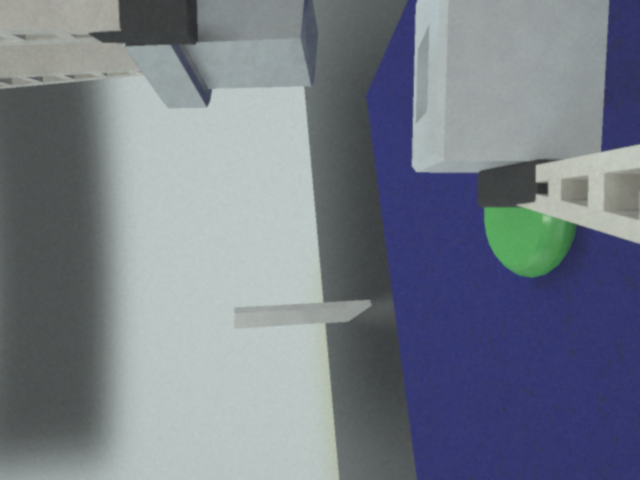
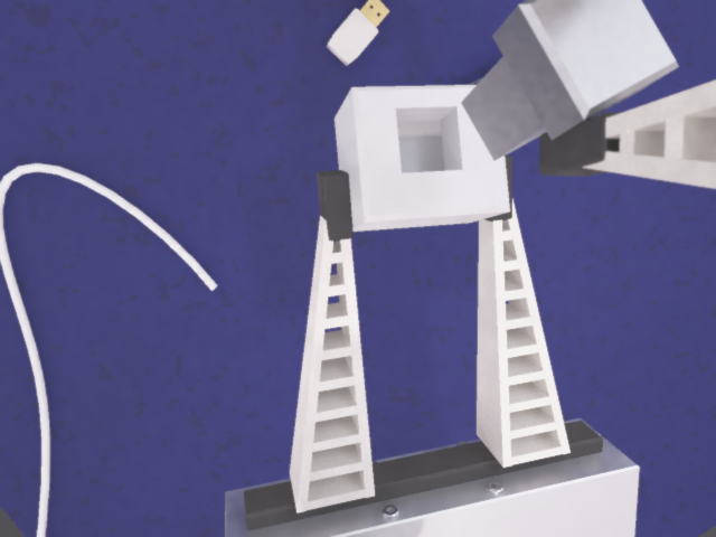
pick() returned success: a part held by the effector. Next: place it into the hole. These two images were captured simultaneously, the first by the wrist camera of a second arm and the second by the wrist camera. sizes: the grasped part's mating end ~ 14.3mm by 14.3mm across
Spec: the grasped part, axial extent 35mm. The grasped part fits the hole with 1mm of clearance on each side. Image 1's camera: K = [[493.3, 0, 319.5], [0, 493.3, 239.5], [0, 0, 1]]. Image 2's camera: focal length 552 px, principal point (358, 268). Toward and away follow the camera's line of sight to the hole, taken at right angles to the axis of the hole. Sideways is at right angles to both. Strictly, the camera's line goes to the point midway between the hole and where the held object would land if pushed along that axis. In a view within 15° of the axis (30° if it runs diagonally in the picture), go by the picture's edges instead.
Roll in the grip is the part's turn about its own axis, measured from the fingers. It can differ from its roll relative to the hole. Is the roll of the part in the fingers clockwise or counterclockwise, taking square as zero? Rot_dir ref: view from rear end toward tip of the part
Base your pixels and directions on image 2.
Counterclockwise
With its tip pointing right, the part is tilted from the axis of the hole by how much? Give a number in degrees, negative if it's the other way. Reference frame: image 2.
0.6
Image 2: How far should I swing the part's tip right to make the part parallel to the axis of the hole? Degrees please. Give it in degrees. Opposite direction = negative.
-0.6
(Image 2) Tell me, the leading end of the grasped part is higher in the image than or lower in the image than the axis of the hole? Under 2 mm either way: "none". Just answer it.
none
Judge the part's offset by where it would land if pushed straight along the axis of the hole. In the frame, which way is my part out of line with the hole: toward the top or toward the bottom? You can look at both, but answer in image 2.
bottom
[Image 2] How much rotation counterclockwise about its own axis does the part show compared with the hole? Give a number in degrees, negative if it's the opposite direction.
23.9
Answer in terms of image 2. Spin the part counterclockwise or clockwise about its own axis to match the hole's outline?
Clockwise
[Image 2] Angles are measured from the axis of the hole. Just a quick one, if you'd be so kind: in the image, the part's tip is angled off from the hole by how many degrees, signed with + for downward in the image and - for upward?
+4.8°
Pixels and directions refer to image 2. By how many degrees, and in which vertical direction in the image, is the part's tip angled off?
4.8° down
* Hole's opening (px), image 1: (421, 78)
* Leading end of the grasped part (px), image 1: (312, 34)
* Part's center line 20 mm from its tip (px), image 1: (218, 38)
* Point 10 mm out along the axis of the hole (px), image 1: (373, 78)
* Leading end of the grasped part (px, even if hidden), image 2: (502, 118)
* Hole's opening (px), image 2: (429, 139)
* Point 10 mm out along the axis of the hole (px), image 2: (443, 128)
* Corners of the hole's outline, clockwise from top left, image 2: (395, 108), (456, 106), (462, 169), (401, 173)
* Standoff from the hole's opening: 22.7 mm
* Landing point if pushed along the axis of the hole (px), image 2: (461, 145)
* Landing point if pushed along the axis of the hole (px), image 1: (424, 33)
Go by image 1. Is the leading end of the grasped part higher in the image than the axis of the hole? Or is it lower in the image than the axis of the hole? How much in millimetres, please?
Higher, 8.5 mm
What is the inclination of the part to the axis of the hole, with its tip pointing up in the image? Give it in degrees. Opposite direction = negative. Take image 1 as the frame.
1.5
